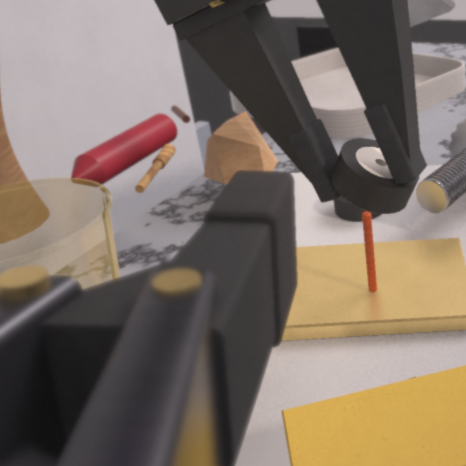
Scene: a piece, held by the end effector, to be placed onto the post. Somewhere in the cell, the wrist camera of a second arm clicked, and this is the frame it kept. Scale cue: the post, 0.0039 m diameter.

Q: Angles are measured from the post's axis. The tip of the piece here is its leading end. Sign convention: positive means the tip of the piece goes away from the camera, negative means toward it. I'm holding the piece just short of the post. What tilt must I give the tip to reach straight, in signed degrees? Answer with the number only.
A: -10
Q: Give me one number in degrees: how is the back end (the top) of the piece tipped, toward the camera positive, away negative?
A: +10°
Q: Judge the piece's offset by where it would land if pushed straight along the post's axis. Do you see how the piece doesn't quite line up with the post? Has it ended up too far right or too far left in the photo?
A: It's ended up too far right.
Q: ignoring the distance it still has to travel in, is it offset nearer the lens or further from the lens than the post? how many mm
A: nearer the lens, 23.1 mm
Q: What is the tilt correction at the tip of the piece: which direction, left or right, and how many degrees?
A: Right, 23°
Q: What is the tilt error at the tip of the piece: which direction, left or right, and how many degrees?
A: Left, 23°
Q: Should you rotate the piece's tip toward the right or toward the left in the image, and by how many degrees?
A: Toward the right, 23°
